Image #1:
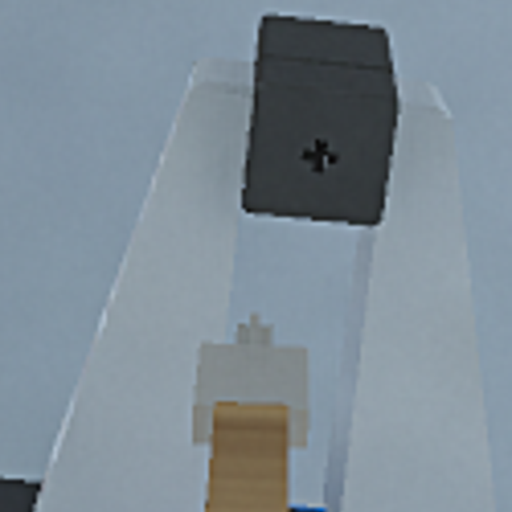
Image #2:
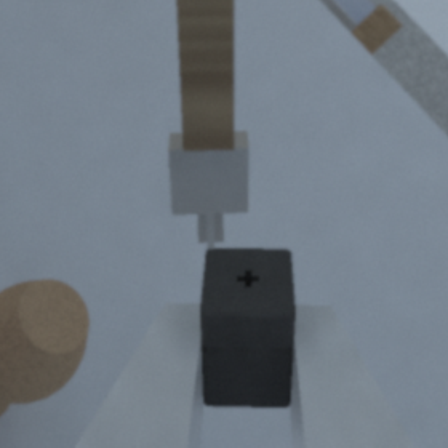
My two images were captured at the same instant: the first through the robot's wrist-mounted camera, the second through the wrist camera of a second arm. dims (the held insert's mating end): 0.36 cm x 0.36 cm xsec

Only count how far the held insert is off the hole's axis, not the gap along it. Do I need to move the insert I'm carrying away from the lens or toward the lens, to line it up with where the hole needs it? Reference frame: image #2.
I need to move it away from the lens.
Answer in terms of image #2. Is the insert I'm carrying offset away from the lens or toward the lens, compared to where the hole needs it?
It's offset toward the lens.
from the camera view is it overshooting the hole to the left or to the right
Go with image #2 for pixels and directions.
to the left
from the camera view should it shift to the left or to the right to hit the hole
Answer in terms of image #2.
to the right
